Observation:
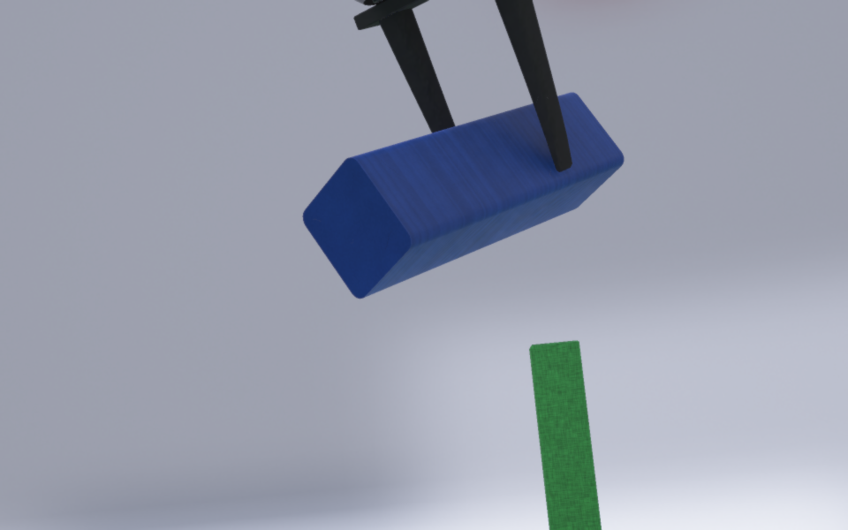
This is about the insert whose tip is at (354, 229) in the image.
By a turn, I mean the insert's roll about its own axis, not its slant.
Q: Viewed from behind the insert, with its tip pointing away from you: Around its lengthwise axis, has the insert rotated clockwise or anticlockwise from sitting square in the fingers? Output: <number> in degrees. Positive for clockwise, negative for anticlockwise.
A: 22
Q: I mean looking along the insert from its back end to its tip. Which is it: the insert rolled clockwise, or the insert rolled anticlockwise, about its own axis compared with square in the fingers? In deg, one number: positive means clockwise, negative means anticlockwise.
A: 22
